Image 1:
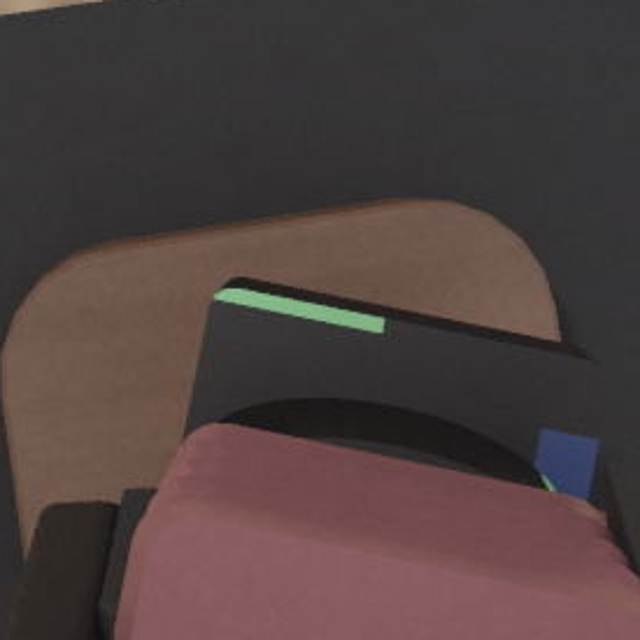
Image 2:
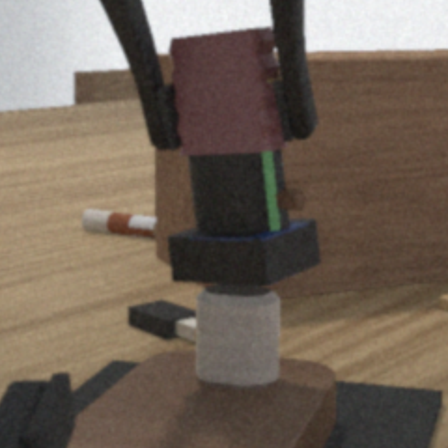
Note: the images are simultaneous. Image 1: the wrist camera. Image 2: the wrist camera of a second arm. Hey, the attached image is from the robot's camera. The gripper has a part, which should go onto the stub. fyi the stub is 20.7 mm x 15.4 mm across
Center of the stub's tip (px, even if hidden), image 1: [362, 500]
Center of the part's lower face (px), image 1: [378, 463]
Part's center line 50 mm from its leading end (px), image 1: [387, 613]
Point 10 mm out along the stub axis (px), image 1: [377, 523]
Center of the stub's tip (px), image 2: [237, 289]
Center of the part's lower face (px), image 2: [246, 272]
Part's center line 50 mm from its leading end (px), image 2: [224, 71]
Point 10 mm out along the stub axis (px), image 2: [237, 249]
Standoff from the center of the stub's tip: 4 mm
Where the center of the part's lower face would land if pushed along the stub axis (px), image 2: [246, 287]
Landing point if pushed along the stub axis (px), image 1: [372, 456]
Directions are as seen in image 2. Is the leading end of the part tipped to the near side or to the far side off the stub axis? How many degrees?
Near side, 2 deg
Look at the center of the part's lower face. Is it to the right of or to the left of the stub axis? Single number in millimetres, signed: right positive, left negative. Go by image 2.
2
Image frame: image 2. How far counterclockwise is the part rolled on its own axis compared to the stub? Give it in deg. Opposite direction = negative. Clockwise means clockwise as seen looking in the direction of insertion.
-20
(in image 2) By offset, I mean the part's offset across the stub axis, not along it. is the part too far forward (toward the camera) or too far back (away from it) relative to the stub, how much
too far back, 3 mm
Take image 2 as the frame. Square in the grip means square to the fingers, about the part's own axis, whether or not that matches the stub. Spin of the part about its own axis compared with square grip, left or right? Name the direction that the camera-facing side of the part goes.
Left
